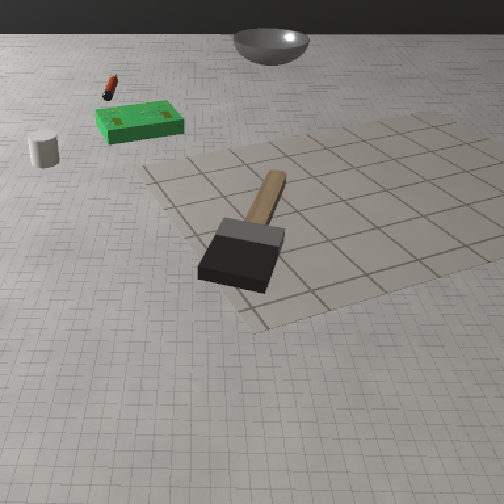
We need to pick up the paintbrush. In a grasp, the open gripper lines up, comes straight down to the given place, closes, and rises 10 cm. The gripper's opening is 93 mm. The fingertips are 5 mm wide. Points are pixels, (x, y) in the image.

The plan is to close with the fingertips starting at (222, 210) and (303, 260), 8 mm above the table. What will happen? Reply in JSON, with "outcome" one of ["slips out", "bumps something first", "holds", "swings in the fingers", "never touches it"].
{"outcome": "holds"}
